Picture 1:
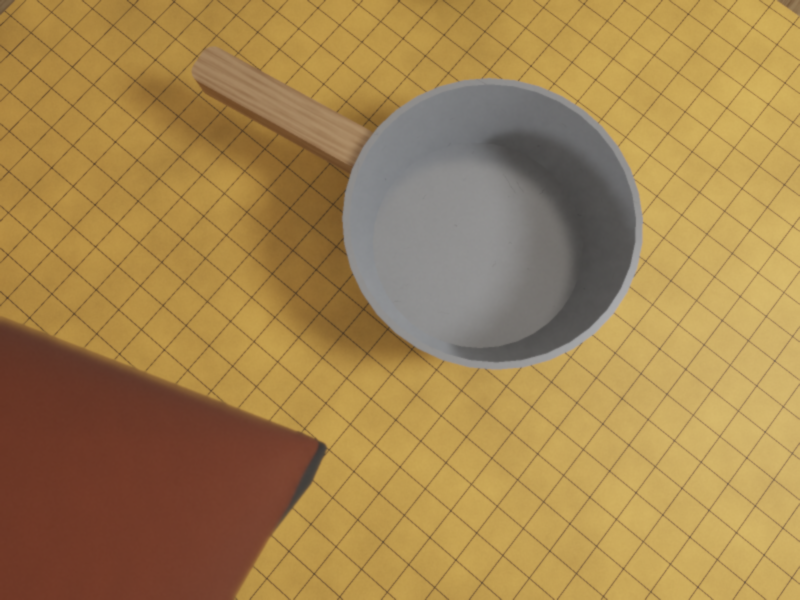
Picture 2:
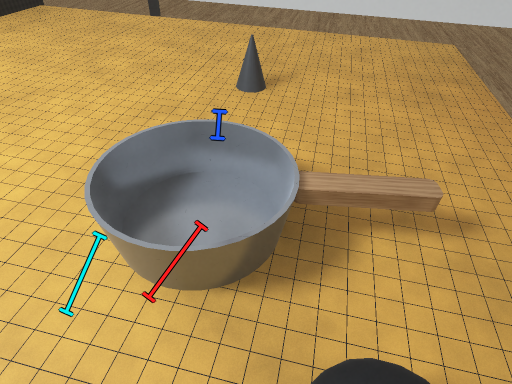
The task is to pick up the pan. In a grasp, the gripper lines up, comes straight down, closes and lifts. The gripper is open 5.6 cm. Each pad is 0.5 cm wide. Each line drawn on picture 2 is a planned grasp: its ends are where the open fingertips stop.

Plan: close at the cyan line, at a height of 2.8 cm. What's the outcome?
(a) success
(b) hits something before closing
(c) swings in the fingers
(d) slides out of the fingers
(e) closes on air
b
